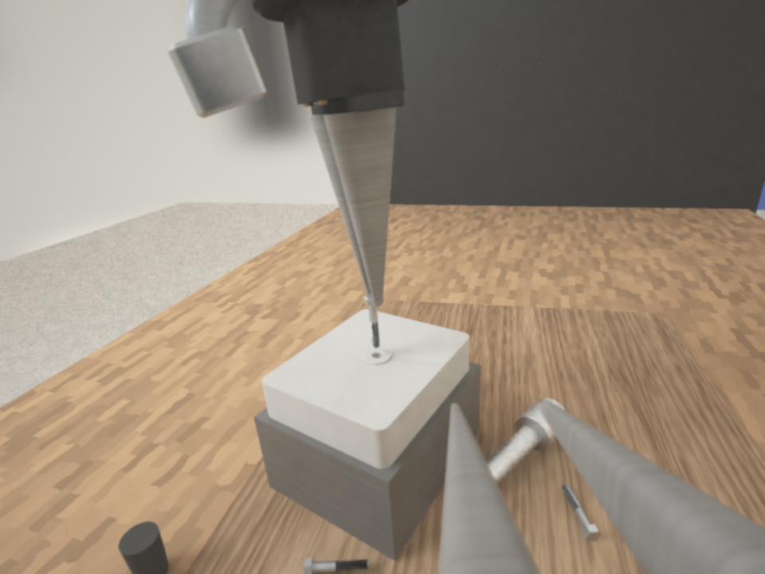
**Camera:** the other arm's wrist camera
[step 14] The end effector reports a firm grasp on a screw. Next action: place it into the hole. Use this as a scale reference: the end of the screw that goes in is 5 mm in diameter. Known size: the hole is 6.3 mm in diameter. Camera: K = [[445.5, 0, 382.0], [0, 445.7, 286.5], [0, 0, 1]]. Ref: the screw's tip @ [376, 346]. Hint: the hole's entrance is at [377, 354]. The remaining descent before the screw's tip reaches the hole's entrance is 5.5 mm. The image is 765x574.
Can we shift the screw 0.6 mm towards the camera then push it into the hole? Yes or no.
Yes. It's already straight, so go ahead.
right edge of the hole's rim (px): [382, 354]
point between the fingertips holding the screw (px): [375, 302]
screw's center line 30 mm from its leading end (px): [372, 300]
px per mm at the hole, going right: 1.7
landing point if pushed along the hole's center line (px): [376, 354]
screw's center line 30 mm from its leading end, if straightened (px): [372, 300]
